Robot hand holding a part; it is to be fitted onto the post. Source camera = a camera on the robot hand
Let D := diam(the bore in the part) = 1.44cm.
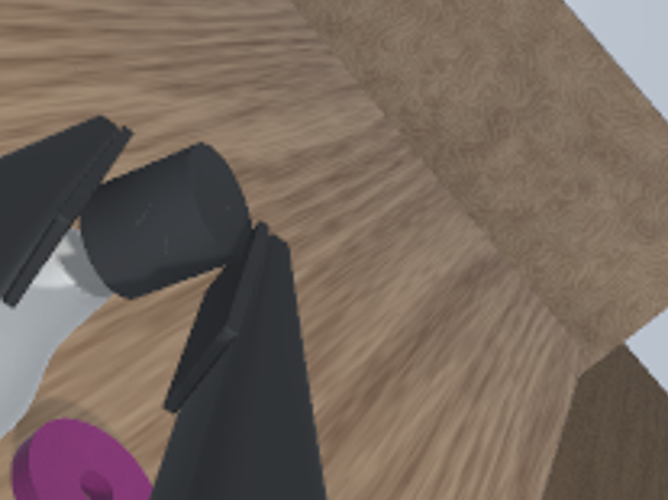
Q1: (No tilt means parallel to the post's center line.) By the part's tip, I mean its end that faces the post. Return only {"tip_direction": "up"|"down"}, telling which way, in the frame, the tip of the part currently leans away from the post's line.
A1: {"tip_direction": "up"}
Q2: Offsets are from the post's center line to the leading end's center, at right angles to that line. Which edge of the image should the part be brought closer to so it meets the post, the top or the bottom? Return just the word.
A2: top
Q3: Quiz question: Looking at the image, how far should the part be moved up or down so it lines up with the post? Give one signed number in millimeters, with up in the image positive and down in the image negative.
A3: +1.0 mm
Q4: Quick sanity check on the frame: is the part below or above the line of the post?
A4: Below
